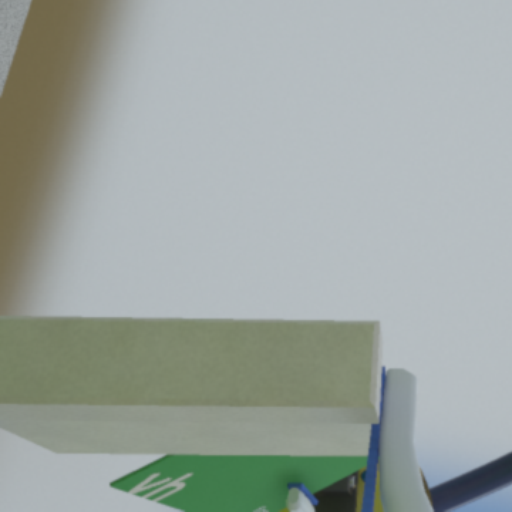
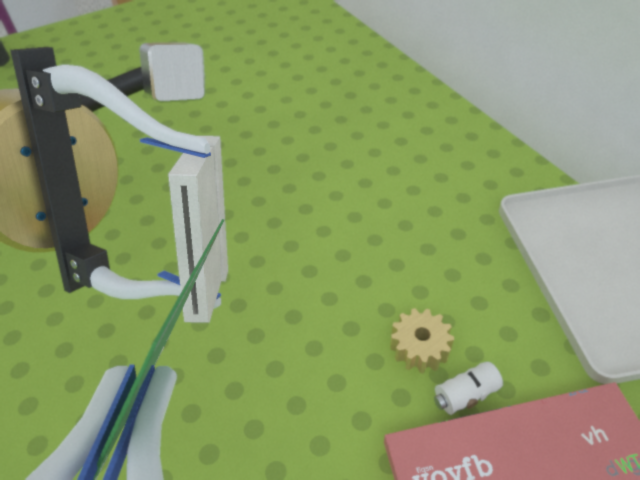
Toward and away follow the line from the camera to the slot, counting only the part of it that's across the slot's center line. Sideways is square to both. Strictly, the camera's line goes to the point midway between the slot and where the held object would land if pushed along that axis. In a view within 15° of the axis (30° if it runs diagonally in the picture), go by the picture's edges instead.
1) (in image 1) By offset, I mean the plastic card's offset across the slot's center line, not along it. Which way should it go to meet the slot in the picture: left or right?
Right
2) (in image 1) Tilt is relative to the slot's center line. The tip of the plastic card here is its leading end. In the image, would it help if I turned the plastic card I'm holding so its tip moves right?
Yes
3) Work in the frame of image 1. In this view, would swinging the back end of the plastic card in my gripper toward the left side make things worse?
No
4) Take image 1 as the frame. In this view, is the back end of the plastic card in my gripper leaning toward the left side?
No
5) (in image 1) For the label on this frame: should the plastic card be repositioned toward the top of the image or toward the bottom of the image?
Bottom
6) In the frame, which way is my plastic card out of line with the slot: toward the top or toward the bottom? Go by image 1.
top
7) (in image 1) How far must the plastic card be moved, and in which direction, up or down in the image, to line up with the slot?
3.8 mm down
